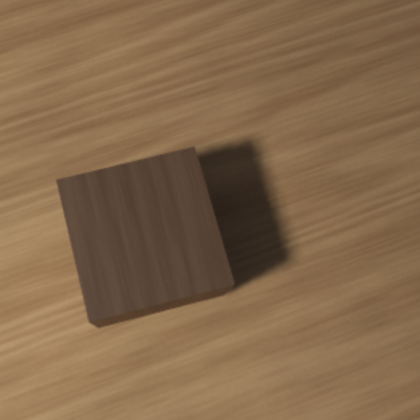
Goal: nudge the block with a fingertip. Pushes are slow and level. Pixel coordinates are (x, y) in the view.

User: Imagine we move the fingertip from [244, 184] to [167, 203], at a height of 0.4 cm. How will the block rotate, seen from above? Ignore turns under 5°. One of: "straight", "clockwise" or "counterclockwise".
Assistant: counterclockwise
